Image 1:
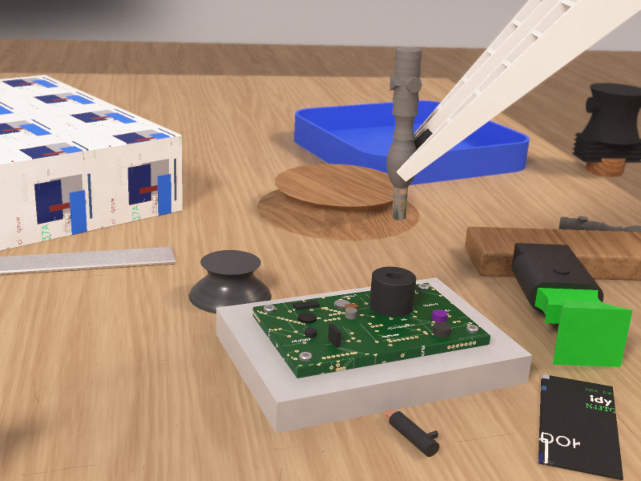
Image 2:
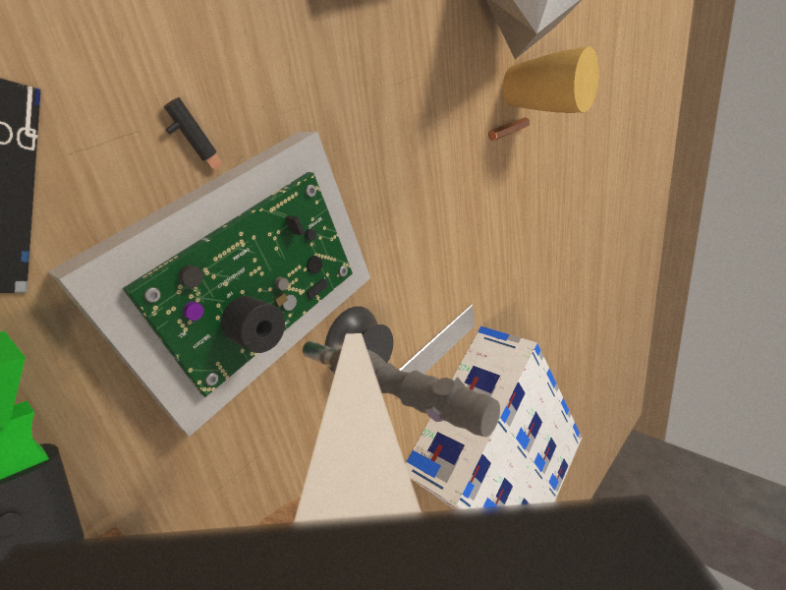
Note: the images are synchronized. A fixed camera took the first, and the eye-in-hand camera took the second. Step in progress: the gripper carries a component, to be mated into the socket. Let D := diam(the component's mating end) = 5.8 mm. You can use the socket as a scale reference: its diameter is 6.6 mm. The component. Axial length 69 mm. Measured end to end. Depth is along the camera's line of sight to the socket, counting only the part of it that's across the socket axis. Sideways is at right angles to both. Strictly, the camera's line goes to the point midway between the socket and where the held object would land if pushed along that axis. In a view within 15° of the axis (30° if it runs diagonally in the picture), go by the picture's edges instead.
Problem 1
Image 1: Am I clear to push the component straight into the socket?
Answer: Yes. It's lined up and straight, so push it straight in.
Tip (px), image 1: (399,217)
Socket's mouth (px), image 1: (394,275)
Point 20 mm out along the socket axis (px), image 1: (398,231)
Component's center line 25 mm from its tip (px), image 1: (402,160)
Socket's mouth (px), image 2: (264,329)
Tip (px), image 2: (308,348)
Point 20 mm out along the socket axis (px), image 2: (296,343)
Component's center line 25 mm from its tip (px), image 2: (361,369)
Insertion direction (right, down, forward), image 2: [-0.74, -0.21, 0.64]
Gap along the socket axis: 26.4 mm
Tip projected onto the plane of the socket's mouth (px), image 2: (265,328)
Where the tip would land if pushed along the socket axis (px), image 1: (393,275)

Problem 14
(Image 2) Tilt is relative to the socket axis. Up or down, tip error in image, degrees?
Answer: Down 2.6°

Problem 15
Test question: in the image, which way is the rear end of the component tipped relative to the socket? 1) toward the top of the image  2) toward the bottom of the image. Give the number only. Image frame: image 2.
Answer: 1
